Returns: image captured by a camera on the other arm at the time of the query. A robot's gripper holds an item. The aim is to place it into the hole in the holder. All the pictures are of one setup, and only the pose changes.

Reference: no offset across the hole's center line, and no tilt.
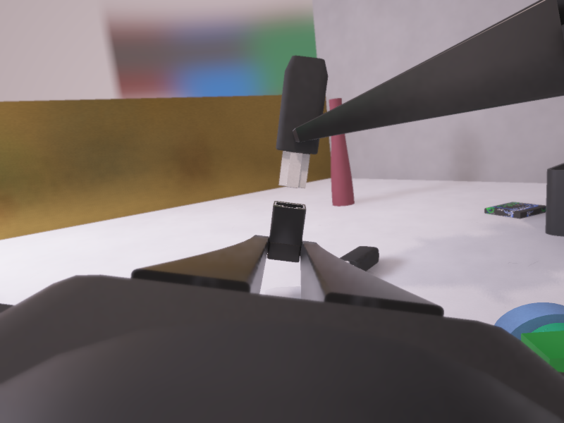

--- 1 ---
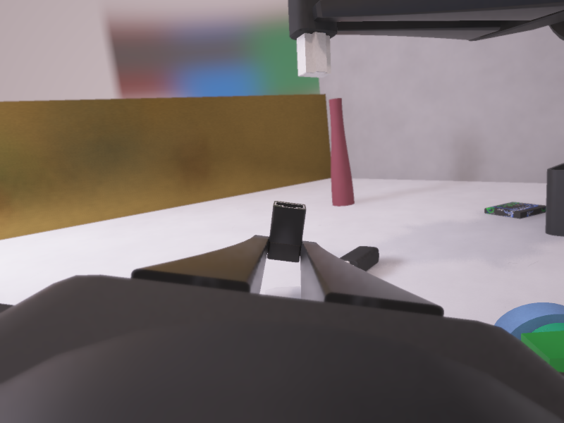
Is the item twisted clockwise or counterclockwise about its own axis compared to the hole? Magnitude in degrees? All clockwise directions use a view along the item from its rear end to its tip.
Counterclockwise, 26 degrees
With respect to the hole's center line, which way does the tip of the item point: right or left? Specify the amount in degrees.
Right, 10 degrees
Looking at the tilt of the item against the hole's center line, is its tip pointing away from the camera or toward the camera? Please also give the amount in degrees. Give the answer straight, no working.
Toward, 2 degrees
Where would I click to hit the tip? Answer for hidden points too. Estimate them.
x=314, y=75
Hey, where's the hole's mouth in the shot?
x=289, y=205
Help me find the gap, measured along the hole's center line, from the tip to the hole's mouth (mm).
55.2 mm

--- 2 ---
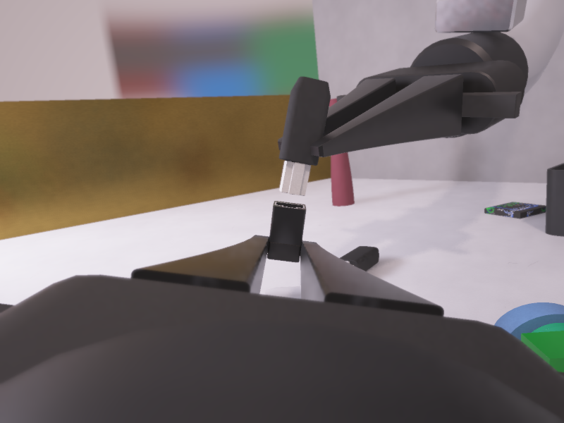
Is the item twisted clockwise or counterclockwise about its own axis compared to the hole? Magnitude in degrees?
Counterclockwise, 10 degrees
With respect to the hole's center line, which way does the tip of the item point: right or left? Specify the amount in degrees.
Left, 3 degrees
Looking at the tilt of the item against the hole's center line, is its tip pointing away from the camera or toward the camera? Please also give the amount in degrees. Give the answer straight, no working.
Toward, 3 degrees
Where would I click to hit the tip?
x=292, y=193
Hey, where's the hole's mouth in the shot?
x=289, y=205
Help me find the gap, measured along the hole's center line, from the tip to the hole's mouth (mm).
3.3 mm

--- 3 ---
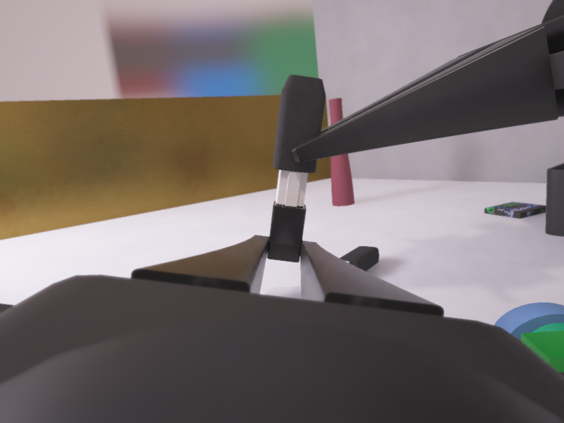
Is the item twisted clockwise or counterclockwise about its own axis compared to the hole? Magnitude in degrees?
Counterclockwise, 7 degrees
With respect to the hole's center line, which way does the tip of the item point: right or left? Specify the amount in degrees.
0 degrees
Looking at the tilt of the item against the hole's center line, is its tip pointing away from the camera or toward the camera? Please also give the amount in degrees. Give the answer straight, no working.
0 degrees
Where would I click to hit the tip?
x=289, y=204
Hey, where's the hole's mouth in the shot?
x=289, y=205
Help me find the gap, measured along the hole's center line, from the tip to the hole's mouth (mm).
0.8 mm
